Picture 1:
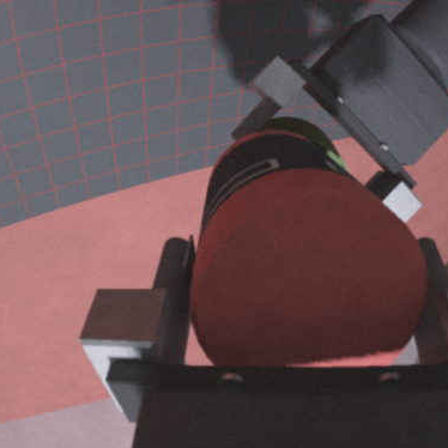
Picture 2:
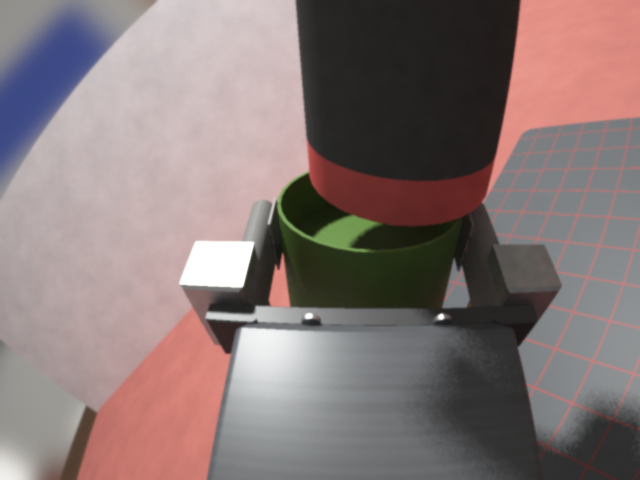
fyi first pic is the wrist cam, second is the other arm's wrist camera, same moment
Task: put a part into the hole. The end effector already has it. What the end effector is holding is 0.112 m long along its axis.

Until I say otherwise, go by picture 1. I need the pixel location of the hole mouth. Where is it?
(289,198)
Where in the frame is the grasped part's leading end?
(272,193)
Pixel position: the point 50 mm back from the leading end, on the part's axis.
(285,228)
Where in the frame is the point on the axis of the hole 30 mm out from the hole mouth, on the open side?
(292,221)
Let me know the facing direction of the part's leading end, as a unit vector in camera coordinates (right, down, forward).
[-0.04, -0.46, 0.88]
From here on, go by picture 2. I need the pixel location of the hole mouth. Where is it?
(370,196)
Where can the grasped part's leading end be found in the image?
(399,173)
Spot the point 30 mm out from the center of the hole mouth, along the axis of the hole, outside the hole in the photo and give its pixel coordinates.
(372,115)
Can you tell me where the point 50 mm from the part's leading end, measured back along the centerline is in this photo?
(407,30)
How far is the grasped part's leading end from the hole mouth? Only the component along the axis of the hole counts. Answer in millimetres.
8.6 mm
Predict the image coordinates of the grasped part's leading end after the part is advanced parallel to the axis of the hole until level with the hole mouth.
(397,194)
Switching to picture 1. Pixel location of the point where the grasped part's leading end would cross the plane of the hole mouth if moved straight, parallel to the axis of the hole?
(272,187)
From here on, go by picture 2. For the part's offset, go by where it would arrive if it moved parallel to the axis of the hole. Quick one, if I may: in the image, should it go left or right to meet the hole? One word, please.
left
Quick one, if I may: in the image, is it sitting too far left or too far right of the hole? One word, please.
right
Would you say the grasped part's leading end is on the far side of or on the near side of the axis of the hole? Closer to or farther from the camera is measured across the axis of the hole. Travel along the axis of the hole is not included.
Far side
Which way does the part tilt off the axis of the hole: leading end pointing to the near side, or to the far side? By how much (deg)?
Far side, 6.9°
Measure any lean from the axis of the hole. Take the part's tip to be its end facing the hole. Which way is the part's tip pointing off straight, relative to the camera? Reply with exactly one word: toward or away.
away
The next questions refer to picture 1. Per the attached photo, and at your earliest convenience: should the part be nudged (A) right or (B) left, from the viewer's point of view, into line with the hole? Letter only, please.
A
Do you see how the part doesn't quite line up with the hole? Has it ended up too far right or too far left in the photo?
It's ended up too far left.
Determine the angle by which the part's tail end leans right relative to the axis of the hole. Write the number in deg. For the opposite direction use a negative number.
5.3
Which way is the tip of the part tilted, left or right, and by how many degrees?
Left, 5.3 degrees
